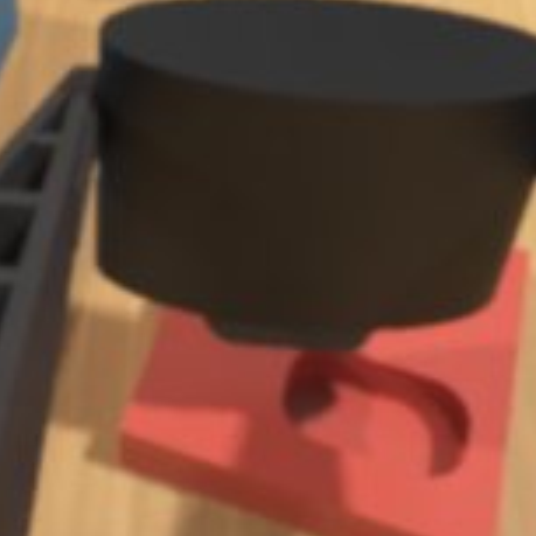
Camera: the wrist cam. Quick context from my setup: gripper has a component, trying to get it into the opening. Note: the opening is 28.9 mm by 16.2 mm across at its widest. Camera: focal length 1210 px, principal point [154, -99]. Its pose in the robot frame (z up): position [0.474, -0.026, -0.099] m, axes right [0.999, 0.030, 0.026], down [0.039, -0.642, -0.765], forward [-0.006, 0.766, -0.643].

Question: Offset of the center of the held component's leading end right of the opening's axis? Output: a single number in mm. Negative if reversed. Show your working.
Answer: Leading end at [287, 312], opening at [375, 408]
Gap along the axis ≈ 18.3 mm
Pushed straight in, it lands at [275, 375]
Its miss has a component of 105.2 px left
Scale that way ≈ 6.55 px/mm
Offset = 105.2 / 6.55 = 16.1 mm
=> -16.1

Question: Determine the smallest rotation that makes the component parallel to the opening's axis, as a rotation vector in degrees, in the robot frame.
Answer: [3, -1, 0]

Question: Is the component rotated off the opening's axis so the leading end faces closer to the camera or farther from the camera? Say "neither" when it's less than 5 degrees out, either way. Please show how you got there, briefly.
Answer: If it were straight, the component would be seen about 32° from end-on
It's seen about 35° from end-on
Its back end leans 35 - 32 = 3° farther from the camera, so its leading end points closer to the camera
=> neither

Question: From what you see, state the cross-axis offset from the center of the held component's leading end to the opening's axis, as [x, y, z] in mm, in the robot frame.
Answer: [15.3, -4.8, 0.0]

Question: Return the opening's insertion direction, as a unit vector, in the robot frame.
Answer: [0.00, 0.00, -1.00]

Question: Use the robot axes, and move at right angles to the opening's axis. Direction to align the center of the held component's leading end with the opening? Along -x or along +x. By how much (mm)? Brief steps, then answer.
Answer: Move right ≈ 16.1 mm, along [0.96, -0.28, 0.00]
Move farther from the camera ≈ -0.2 mm, along [0.28, 0.96, 0.00]
x: 16.1 × 0.96 + -0.2 × 0.28 = 15.4 mm
=> +x, 15.4 mm

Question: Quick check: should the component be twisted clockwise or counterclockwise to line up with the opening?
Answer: clockwise

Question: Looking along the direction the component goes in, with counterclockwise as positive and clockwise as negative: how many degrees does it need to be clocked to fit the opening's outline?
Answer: -15°

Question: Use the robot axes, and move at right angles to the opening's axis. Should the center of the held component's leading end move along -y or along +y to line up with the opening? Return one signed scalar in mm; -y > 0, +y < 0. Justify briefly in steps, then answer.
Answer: Move right ≈ 16.1 mm, along [0.96, -0.28, 0.00]
Move farther from the camera ≈ -0.2 mm, along [0.28, 0.96, 0.00]
y: 16.1 × -0.28 + -0.2 × 0.96 = -4.7 mm
=> 4.7

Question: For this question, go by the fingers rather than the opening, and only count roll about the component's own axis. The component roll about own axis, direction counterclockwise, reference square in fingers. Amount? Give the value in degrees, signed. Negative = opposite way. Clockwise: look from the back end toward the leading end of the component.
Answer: 0
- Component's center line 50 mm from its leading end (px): [331, 76]
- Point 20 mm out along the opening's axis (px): [395, 340]
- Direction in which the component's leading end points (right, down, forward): [-0.04, 0.79, 0.61]
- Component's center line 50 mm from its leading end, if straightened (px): [326, 89]
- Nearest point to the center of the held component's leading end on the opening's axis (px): [393, 346]
